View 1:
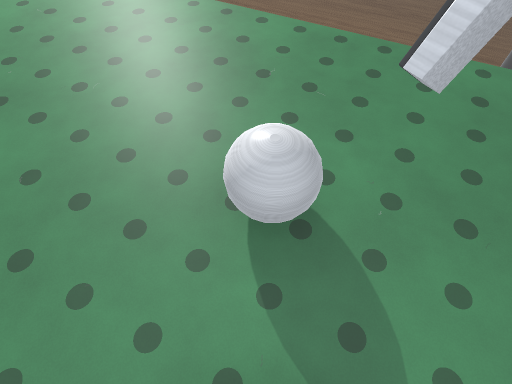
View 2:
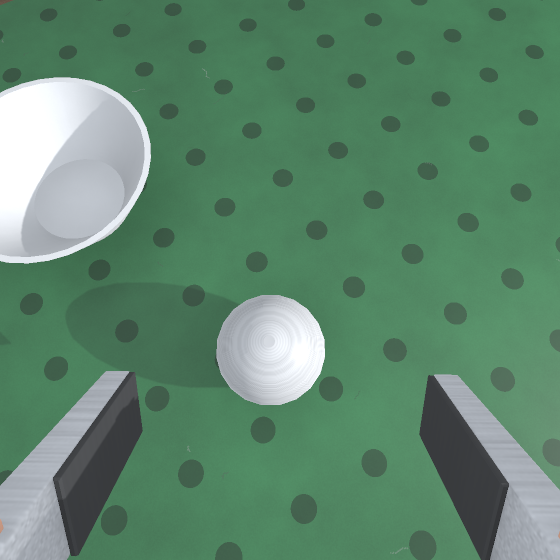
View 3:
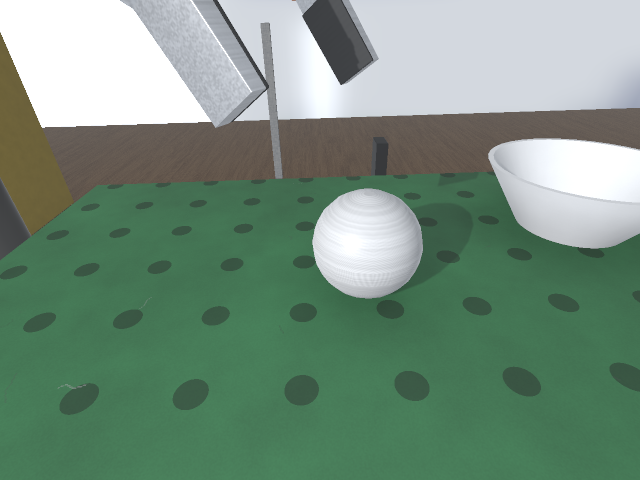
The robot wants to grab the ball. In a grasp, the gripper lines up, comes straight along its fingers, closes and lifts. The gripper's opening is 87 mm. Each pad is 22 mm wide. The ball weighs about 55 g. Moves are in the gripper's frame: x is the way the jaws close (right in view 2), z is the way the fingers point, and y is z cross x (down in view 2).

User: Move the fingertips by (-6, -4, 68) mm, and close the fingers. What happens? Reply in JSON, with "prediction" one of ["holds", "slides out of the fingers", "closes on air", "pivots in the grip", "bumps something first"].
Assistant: {"prediction": "slides out of the fingers"}

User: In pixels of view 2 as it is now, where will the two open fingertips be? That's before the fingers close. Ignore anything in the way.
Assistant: (177, 307) and (360, 309)

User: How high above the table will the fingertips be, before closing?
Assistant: 50 mm
